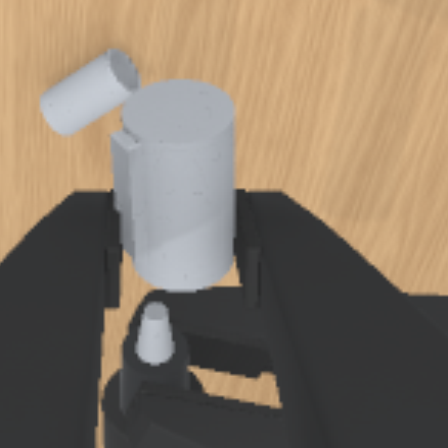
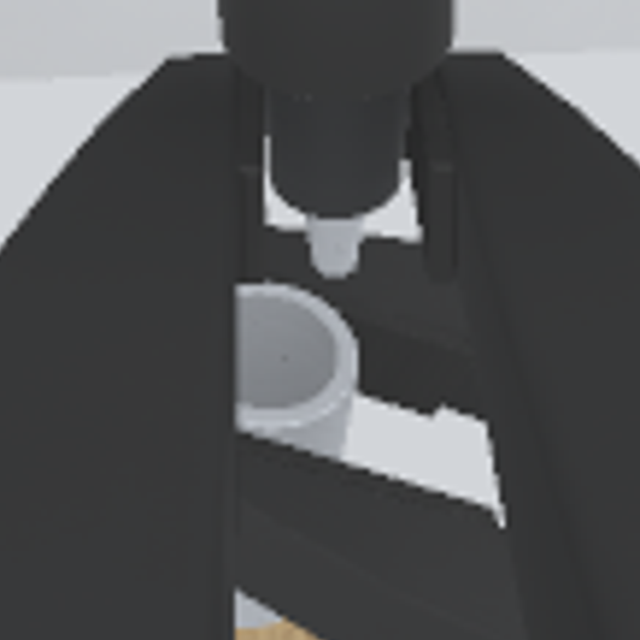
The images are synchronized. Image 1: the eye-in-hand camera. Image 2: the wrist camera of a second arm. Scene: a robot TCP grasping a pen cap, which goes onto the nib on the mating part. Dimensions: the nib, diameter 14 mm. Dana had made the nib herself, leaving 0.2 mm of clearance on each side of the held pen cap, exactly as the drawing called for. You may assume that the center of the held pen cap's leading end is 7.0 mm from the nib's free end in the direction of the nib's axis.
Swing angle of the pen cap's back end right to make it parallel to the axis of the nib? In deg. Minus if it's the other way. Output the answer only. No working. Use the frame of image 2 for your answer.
+6
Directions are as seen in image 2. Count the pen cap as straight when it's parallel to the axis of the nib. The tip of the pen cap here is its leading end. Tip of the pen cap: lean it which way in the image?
Left
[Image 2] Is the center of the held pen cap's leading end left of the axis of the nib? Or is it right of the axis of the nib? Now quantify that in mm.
Left, 6.8 mm
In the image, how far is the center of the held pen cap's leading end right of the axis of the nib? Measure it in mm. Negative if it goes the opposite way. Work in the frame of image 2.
-6.8
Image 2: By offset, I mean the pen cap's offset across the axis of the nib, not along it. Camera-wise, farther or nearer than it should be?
Nearer
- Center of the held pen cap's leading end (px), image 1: (182, 257)
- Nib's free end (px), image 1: (155, 311)
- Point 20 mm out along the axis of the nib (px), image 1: (156, 236)
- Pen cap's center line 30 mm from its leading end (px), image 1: (178, 122)
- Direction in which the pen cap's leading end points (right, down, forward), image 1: [0.06, 0.79, 0.62]
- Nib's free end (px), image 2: (334, 260)
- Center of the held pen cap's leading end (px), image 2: (265, 350)
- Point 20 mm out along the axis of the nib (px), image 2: (333, 403)
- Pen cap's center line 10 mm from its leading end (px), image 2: (256, 417)
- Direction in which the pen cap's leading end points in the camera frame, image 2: [0.07, -0.78, -0.62]
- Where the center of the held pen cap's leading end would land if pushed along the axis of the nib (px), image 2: (264, 298)
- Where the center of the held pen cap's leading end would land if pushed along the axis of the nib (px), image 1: (181, 282)
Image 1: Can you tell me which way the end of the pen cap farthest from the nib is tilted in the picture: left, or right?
Left
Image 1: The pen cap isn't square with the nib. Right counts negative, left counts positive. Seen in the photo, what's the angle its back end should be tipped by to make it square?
-3°
